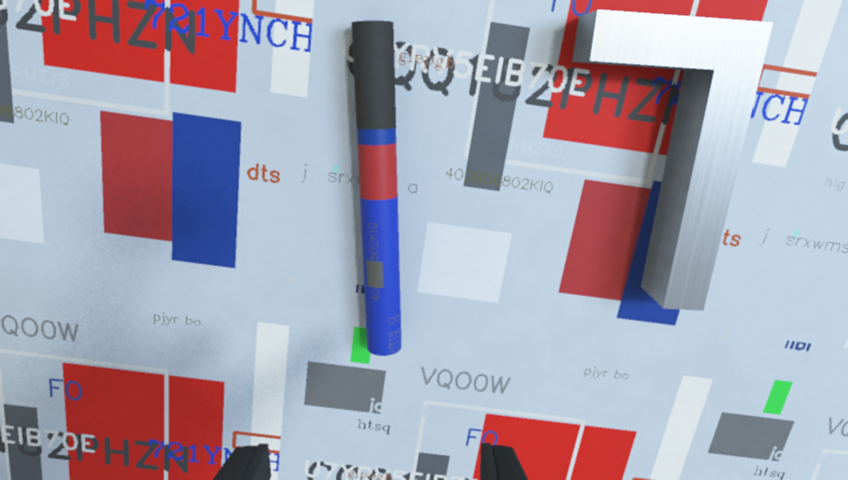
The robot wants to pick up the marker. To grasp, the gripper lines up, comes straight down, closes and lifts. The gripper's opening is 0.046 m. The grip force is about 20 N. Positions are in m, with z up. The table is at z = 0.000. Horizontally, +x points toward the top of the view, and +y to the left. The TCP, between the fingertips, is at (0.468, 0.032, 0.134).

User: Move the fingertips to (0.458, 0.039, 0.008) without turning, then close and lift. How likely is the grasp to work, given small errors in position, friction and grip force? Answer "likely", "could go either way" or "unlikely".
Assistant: could go either way
